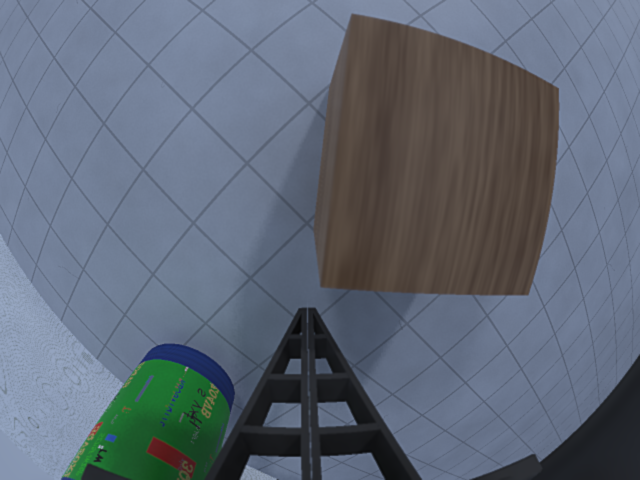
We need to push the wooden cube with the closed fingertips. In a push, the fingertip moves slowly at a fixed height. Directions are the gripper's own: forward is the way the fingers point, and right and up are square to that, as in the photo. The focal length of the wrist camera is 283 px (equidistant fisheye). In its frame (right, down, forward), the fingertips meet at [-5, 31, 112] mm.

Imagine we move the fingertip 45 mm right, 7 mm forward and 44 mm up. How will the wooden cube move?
It slides, and turns counterclockwise by about 20° (seen from above).
